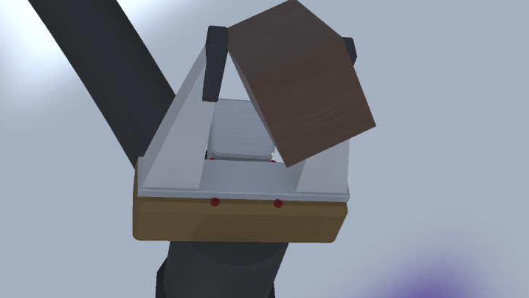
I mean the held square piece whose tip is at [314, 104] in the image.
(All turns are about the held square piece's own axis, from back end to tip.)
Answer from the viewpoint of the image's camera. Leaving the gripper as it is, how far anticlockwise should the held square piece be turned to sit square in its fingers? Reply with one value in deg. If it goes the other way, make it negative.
-29
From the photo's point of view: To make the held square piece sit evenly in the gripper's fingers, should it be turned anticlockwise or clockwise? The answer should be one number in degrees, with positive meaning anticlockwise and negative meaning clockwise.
-29
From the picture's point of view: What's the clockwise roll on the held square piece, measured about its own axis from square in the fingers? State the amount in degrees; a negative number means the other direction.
-29
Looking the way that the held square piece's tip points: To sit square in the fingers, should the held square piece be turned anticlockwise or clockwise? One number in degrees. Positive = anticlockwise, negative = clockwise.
29
